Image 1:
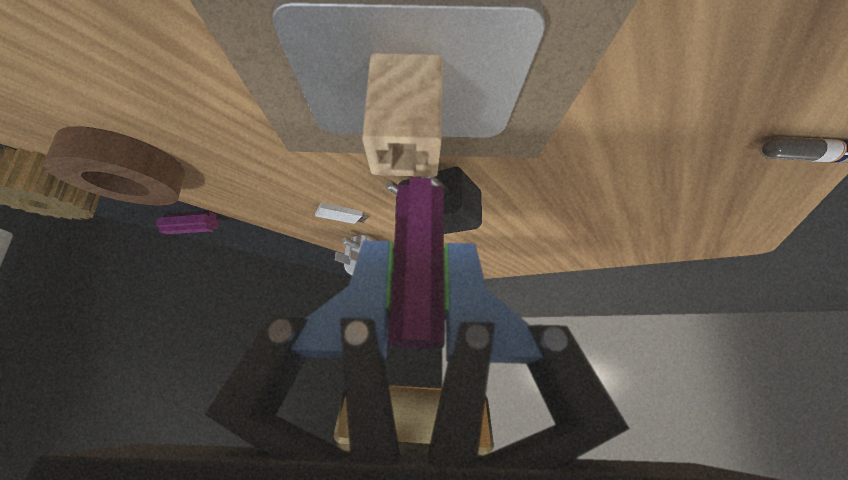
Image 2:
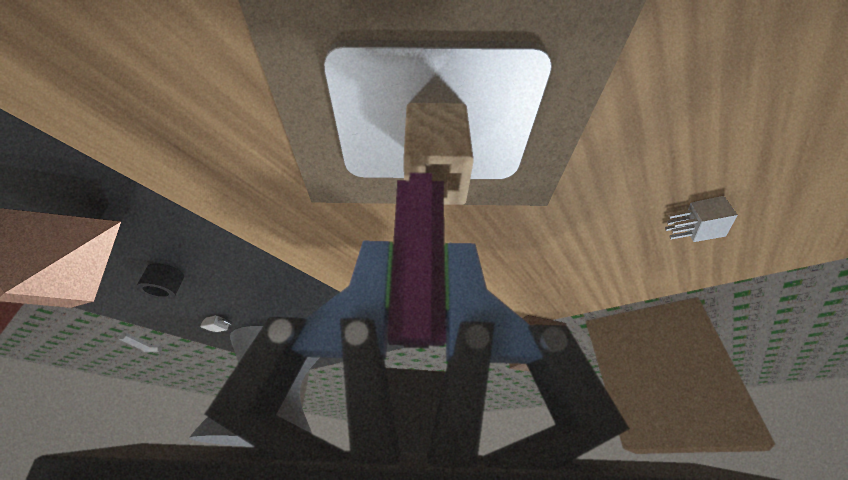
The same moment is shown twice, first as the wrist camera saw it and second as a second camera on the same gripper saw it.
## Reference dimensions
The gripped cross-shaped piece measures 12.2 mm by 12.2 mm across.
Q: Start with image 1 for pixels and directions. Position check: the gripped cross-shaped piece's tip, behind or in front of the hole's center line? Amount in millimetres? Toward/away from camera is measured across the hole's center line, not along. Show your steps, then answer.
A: Image 1: tip at (420, 191), hole at (403, 158)
Image 2: tip at (420, 187), hole at (436, 182)
Let g be the gap along the axis, d the offset away from image 1's camera, and s the offset to the right in image 1
s ≈ 5.0 mm
In image 1 it looks 8.5 mm out along the axis: 0.85 g + 0.52 d - 0.02 s = 8.5
In image 2 it looks 1.1 mm out along the axis: 0.7 g - 0.71 d - 0.08 s = 1.1
Solving: g = 7.1 mm, d = 4.9 mm
Answer: 4.9 mm behind

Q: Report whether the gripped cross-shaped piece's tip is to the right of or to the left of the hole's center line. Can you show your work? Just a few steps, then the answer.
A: Tip at (420, 191), hole at (403, 158)
Gap along the axis ≈ 7.1 mm
Pushed straight in, it lands at (421, 168)
Its miss has a component of 18.4 px to the right
Scale that way ≈ 3.65 px/mm
Offset = 18.4 / 3.65 = 5.0 mm
Answer: right

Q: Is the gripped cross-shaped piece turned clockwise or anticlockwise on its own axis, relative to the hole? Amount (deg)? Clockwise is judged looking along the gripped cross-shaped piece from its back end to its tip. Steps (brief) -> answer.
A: Across its tip, its midline runs from (398, 191) to (442, 191)
Matched to the hole, that would run from (398, 191) to (442, 191)
So it's rolled about 0°
Answer: 0 degrees

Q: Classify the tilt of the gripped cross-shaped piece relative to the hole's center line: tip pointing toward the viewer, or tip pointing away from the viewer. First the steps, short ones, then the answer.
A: Tip at (420, 191)
30 mm back along its center line: (417, 297)
If it were straight, that would be at (416, 301)
The difference has a component of 2.8 px toward the viewer
At about 0.58 px/mm, that's 2.8 / 0.58 = 4.8 mm
Its back end leans asin(4.8 / 30) = 9° that way, so its tip points away from the viewer
Answer: away
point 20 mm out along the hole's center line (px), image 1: (399, 228)
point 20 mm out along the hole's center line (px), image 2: (438, 236)
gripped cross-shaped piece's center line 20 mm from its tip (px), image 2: (418, 254)
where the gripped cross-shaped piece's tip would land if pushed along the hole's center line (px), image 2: (420, 168)
